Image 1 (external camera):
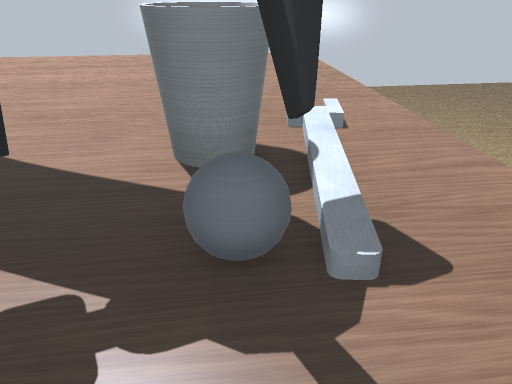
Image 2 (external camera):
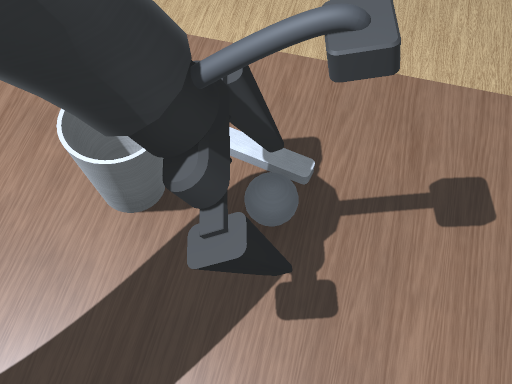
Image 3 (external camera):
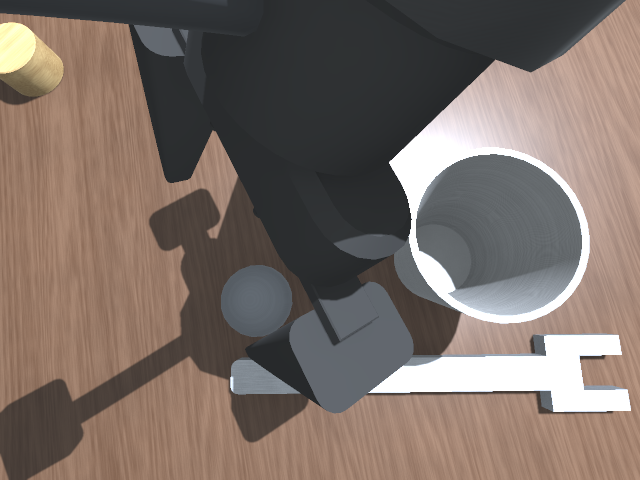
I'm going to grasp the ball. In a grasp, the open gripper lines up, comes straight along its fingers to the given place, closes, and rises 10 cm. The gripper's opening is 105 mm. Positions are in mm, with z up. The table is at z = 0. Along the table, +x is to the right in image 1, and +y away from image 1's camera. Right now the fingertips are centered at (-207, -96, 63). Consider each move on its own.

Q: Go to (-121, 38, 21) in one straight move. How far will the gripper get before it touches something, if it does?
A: About 99 mm

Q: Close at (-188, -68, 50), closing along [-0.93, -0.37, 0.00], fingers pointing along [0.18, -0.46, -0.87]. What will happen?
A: The fingers miss it, and close on air.

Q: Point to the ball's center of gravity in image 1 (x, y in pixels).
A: (237, 206)

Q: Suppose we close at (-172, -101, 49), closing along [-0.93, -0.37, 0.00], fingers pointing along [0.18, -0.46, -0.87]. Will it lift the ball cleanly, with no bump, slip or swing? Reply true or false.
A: false

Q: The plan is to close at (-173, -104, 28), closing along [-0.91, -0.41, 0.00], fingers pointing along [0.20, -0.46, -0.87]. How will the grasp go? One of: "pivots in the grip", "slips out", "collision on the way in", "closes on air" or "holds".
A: slips out

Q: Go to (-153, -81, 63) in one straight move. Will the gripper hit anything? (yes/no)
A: no

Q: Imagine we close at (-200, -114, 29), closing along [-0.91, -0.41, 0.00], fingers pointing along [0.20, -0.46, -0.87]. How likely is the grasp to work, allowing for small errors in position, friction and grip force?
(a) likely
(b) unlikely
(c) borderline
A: b

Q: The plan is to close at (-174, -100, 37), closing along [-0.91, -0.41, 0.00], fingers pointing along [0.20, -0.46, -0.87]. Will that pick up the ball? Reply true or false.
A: false

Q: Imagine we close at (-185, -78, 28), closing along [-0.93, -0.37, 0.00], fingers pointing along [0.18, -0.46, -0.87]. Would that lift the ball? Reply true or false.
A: true

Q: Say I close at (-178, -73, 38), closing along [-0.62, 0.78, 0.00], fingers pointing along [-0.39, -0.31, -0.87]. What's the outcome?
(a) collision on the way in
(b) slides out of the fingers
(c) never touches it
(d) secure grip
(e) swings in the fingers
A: a
